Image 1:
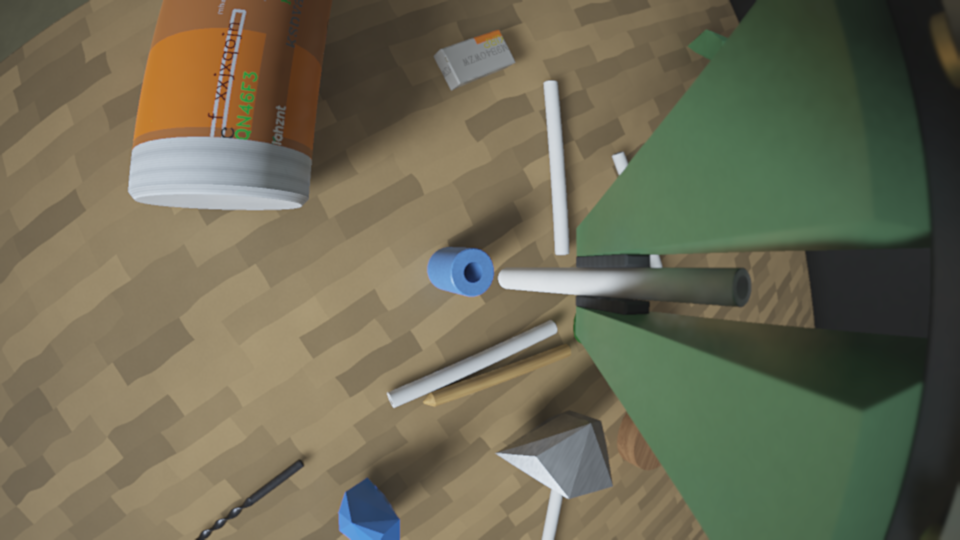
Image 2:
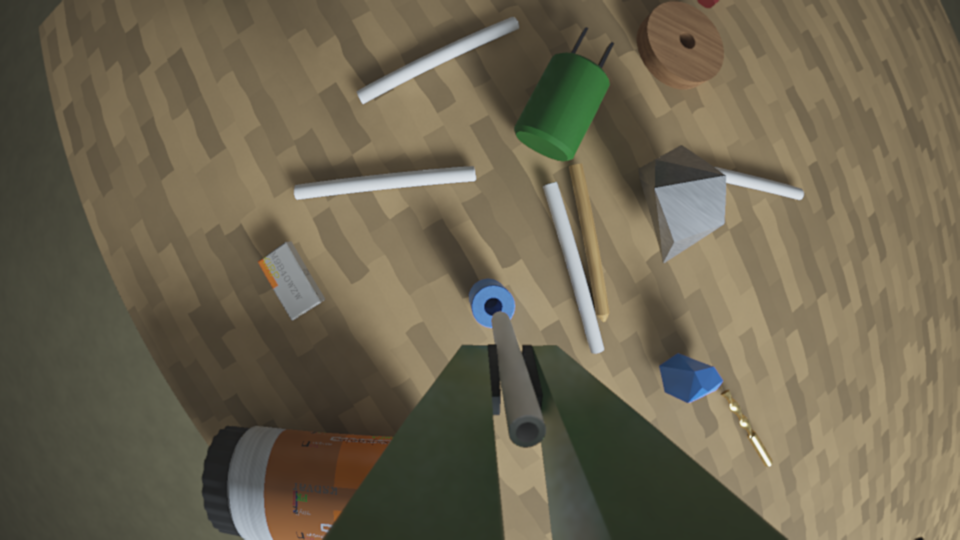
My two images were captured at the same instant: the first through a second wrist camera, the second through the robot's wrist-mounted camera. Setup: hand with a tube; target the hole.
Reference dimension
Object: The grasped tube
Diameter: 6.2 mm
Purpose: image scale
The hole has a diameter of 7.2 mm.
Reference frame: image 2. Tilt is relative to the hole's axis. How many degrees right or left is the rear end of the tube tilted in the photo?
3° left.
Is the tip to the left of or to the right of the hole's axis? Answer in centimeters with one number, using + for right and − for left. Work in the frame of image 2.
0.00
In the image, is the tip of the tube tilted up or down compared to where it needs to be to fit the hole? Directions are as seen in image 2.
up
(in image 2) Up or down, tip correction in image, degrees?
Down 2°
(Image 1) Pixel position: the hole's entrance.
(473, 272)
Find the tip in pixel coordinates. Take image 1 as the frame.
(508, 277)
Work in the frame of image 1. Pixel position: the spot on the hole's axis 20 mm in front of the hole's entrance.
(502, 276)
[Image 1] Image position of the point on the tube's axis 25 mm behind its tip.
(557, 280)
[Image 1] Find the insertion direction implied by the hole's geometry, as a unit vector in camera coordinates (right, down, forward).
[-0.45, -0.06, 0.89]
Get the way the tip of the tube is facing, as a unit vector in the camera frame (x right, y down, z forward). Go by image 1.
[-0.42, 0.00, 0.91]
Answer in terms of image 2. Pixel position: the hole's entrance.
(493, 306)
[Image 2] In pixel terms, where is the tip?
(500, 320)
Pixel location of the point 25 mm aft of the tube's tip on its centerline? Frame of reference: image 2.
(505, 342)
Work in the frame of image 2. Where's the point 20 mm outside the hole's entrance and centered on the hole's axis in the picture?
(499, 317)
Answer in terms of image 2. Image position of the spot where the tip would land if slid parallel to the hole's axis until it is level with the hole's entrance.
(493, 307)
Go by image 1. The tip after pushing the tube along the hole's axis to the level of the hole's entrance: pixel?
(471, 272)
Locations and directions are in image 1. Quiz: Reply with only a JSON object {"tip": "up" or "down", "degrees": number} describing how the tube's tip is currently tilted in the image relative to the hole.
{"tip": "down", "degrees": 3}
